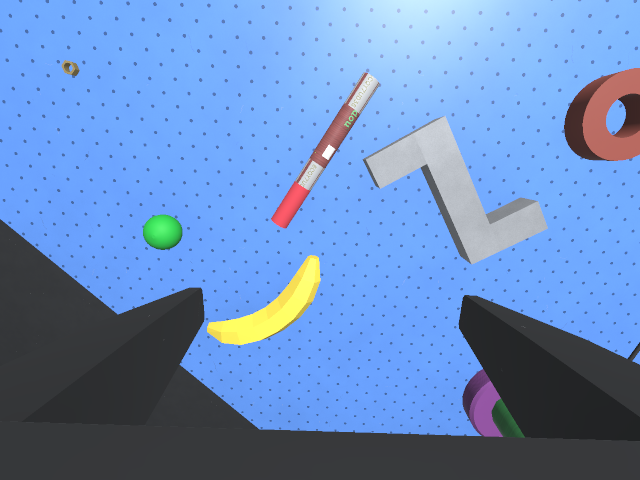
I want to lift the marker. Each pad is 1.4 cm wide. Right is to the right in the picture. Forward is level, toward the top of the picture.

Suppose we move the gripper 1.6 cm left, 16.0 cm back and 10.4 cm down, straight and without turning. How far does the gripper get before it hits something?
All the way

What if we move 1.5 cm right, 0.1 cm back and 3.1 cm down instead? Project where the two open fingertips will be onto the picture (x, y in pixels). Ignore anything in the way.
(257, 276) and (463, 281)

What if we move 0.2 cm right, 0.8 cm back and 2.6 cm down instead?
(229, 293) and (438, 299)

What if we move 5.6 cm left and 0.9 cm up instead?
(44, 314) and (319, 322)

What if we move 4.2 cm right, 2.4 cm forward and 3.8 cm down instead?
(311, 224) and (519, 229)

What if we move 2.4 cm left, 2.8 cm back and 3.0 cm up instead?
(105, 421) and (416, 431)

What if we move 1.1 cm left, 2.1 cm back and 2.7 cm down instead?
(205, 315) and (409, 321)

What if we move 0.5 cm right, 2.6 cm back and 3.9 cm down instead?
(244, 312) and (432, 318)
